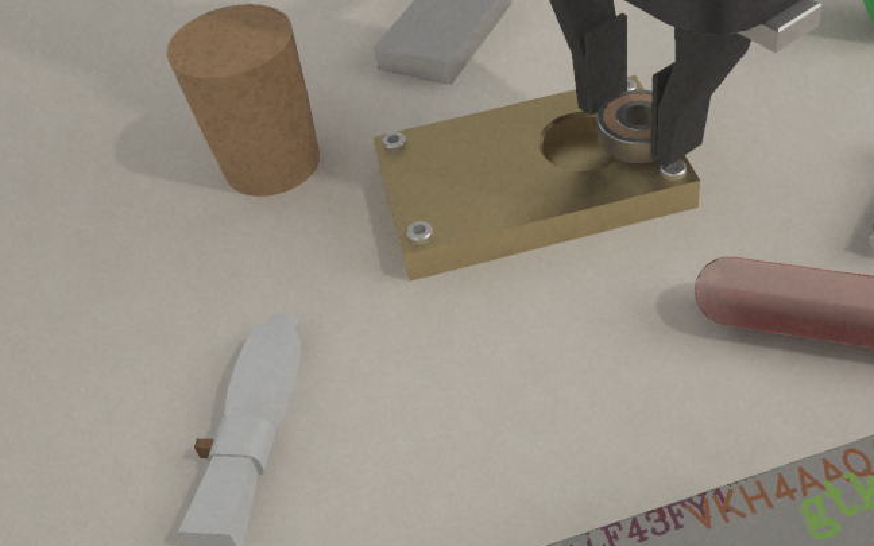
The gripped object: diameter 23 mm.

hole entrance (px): [583, 140]
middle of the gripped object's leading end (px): [638, 135]
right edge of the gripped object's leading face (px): [680, 134]
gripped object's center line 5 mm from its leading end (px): [639, 121]
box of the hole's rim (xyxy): [542, 113, 625, 168]
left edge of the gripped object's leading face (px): [597, 136]
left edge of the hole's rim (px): [542, 141]
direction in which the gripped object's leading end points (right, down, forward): [0.09, 0.71, 0.70]
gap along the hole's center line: 1.2 mm
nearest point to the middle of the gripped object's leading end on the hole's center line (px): [583, 137]
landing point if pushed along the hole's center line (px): [638, 138]
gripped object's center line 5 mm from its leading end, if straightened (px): [639, 121]
